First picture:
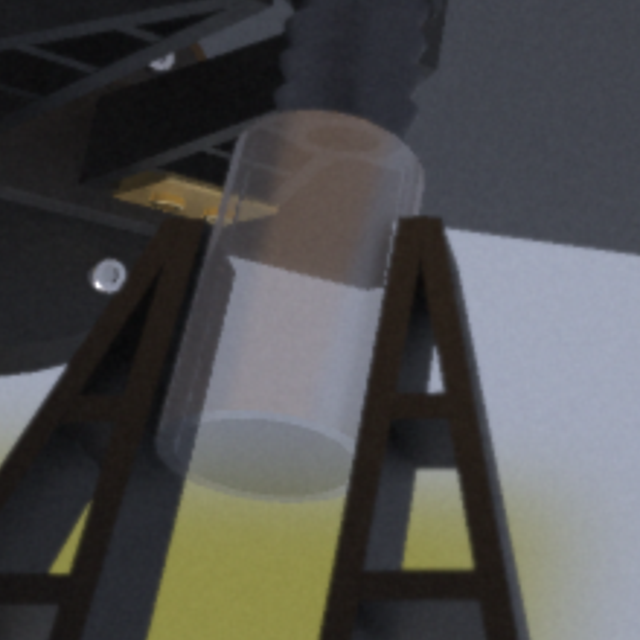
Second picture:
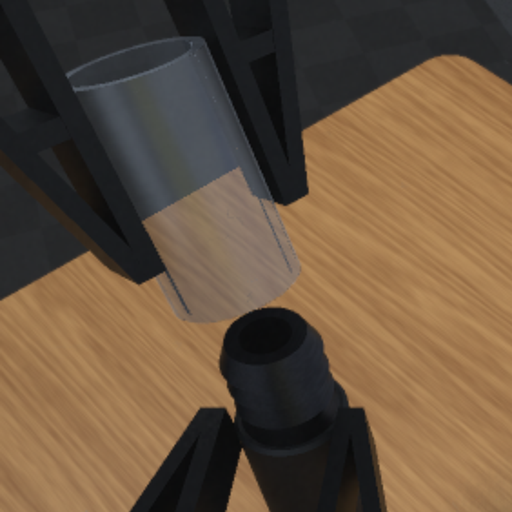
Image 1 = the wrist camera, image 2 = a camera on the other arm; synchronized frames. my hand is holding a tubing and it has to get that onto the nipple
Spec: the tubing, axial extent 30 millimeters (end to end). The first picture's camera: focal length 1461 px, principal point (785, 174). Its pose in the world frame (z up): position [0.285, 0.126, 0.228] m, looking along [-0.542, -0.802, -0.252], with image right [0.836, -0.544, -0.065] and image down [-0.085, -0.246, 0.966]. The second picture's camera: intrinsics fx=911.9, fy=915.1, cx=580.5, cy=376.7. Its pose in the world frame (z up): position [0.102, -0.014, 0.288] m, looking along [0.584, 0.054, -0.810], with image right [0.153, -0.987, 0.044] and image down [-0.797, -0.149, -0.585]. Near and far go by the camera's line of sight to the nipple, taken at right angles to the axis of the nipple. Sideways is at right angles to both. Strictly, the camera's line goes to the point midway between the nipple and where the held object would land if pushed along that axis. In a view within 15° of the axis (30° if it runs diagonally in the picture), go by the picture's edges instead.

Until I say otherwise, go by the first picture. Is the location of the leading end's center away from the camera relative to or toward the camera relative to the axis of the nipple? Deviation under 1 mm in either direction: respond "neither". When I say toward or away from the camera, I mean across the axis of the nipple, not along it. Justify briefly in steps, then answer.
The first picture: leading end at (331, 165), nipple at (343, 139)
The second picture: leading end at (238, 287), nipple at (265, 335)
Let g be the gap along the axis, d the offset away from the first picture's camera, and s the offset to the right in the first picture
s ≈ -0.8 mm
In the first picture it looks 2.6 mm out along the axis: 0.94 g + 0.35 d = 2.6
In the second picture it looks 7.0 mm out along the axis: 0.74 g - 0.67 d + 0.06 s = 7.0
Solving: g = 4.7 mm, d = -5.3 mm
Final answer: toward
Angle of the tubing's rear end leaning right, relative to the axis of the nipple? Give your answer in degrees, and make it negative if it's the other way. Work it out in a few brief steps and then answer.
Leading end at (331, 165)
30 mm back along its center line: (266, 458)
If it were straight, that would be at (293, 488)
The difference has a component of 28.9 px left
At about 12.46 px/mm, that's 28.9 / 12.46 = 2.3 mm
Its rear end leans asin(2.3 / 30) = 4° that way, so its leading end points right
Final answer: -4
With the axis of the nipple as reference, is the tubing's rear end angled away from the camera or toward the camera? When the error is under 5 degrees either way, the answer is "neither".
toward
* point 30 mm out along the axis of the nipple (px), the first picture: (308, 444)
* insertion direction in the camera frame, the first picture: [0.00, -0.94, 0.34]
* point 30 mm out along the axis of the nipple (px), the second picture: (198, 140)
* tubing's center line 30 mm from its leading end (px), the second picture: (130, 63)
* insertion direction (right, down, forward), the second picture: [-0.01, 0.67, 0.74]
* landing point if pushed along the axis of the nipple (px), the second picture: (247, 313)
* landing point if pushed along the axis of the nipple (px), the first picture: (336, 119)
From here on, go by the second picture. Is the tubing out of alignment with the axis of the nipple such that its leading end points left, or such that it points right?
right
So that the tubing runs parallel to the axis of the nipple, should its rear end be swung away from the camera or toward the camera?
toward
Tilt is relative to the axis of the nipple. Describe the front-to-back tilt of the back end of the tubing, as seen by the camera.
Leaning away from the camera
